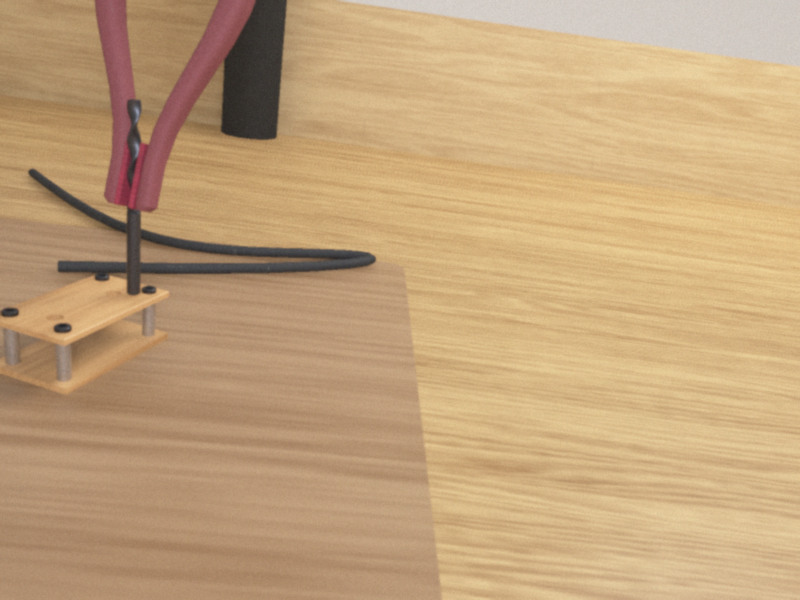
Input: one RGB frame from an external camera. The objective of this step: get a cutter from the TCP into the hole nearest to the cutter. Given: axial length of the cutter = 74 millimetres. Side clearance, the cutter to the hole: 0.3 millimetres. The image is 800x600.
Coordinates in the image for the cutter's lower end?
(133, 293)
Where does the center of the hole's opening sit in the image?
(113, 293)
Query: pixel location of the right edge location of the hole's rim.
(121, 293)
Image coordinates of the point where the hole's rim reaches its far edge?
(113, 290)
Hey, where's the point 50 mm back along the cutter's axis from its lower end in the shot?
(134, 167)
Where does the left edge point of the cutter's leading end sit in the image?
(128, 293)
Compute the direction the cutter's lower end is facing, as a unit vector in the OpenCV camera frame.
[-0.13, 0.93, 0.35]
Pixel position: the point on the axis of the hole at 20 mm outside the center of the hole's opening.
(113, 244)
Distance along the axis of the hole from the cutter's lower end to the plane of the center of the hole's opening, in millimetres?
0.8 mm
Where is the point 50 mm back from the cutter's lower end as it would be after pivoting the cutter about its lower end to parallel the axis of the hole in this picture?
(134, 167)
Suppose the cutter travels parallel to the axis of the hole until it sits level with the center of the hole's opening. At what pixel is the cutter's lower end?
(133, 295)
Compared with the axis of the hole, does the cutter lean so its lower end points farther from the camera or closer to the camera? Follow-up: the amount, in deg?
0.0°
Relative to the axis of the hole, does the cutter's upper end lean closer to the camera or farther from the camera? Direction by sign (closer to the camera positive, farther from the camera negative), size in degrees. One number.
0.0
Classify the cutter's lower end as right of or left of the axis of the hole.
Right
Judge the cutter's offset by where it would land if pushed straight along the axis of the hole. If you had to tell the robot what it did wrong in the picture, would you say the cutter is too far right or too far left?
I'd say it's too far right.
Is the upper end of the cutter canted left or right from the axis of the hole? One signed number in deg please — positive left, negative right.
0.0
